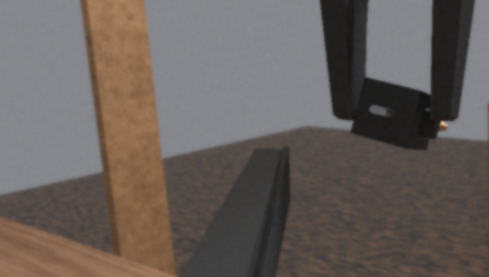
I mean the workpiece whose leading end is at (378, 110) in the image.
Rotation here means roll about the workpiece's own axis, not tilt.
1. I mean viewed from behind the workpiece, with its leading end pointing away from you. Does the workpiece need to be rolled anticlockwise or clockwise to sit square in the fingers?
Clockwise

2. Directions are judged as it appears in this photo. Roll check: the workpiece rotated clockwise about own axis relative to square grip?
Yes
